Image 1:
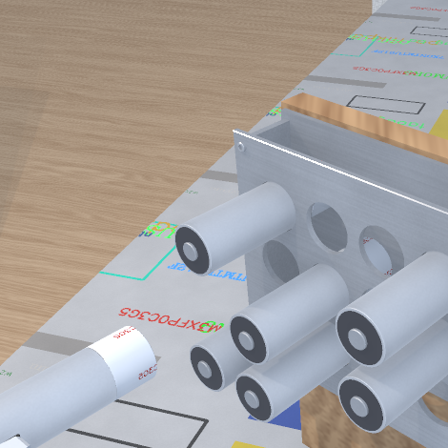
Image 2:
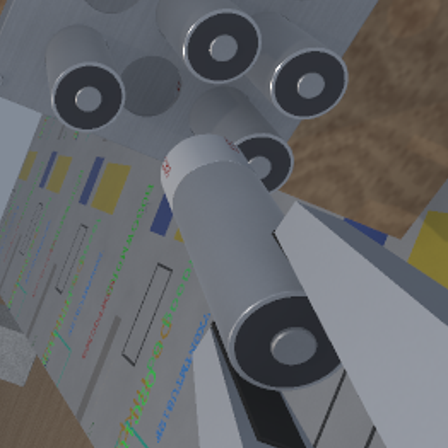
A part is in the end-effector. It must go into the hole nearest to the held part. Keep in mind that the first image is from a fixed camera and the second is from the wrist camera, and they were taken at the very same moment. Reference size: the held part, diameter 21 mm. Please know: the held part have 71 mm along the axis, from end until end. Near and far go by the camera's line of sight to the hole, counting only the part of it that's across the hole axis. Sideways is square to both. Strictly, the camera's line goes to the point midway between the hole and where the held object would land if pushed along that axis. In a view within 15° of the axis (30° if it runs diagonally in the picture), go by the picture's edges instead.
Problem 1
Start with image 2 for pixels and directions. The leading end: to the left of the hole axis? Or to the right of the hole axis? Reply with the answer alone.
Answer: right
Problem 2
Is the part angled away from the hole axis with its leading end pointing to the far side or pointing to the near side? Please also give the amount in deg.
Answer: 0°
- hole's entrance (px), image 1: (280, 264)
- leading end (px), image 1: (139, 351)
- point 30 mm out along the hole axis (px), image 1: (225, 296)
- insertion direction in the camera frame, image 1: [0.65, -0.35, 0.67]
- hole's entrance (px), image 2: (149, 86)
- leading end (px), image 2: (202, 172)
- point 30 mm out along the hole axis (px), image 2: (165, 117)
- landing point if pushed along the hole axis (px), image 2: (154, 84)
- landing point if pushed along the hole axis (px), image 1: (282, 267)
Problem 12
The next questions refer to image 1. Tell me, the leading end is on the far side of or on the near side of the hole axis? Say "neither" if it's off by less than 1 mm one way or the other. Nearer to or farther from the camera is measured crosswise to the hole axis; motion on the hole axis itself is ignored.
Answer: neither
